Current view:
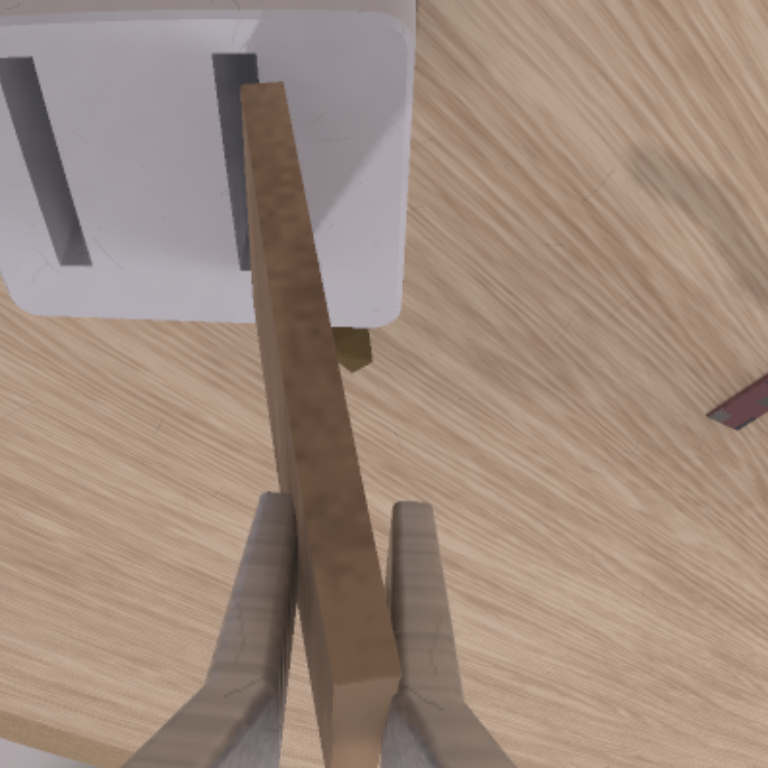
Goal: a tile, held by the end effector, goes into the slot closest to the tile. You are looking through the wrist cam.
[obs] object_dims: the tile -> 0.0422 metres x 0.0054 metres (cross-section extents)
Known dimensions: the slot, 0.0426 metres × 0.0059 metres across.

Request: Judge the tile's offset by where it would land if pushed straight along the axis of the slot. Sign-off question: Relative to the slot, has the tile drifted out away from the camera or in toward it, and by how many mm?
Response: Out away from the camera, 1 mm

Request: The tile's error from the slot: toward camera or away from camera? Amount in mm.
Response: Away from camera, 1 mm.

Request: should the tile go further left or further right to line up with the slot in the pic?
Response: further left

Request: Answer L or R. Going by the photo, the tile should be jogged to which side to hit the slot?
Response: L

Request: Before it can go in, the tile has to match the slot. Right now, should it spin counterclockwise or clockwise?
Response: counterclockwise

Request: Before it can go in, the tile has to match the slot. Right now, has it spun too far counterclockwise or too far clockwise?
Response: clockwise

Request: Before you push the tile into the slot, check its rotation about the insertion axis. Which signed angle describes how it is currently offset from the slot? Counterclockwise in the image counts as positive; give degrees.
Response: -2°

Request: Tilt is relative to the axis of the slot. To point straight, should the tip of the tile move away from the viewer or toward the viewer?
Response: toward

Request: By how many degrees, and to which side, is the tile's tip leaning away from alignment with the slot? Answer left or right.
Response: 12 degrees, left

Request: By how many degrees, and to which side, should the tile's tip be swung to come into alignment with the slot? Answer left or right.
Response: 12 degrees, right

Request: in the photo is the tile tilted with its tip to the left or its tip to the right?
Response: left
